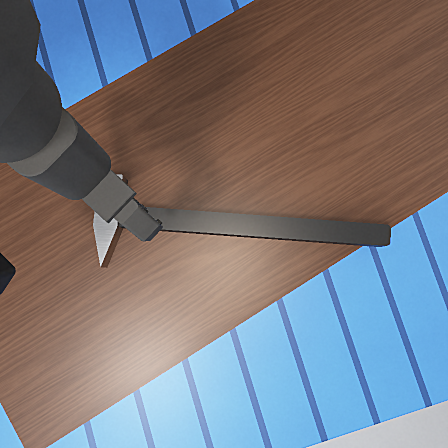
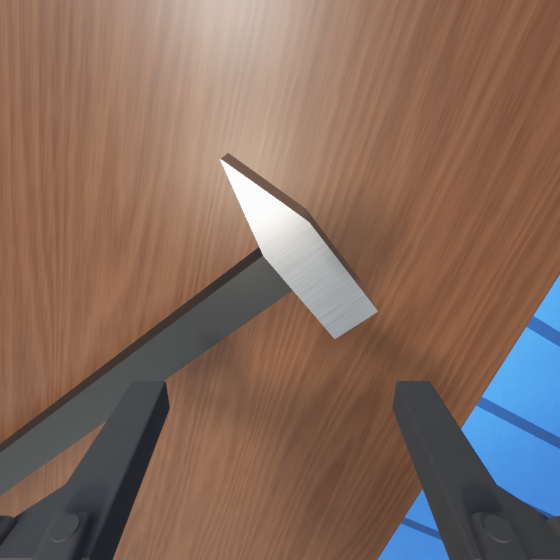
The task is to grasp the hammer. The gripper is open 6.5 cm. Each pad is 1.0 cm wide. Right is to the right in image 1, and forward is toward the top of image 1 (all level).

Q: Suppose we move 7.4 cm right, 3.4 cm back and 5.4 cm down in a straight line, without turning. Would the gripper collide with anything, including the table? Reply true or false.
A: false
